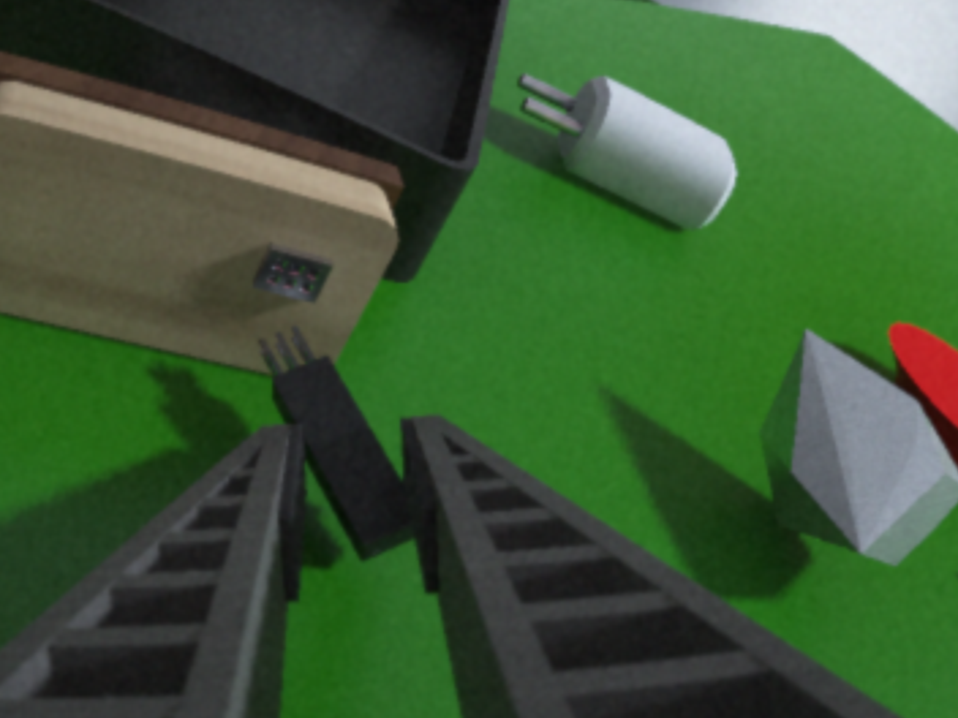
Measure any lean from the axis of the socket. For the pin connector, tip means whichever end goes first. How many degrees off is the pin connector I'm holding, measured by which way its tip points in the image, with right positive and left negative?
-18°

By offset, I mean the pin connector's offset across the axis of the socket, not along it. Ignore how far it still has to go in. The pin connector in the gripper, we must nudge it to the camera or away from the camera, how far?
To the camera, 8.0 mm.

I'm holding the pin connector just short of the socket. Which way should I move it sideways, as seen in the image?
Right.

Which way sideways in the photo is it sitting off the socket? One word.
left

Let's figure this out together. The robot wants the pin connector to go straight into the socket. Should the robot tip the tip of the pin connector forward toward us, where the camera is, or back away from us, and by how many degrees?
Back away from us, 18 degrees.

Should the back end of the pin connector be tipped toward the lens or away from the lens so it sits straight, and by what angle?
Toward the lens, 18°

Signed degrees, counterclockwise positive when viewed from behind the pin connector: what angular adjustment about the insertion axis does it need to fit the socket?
-26
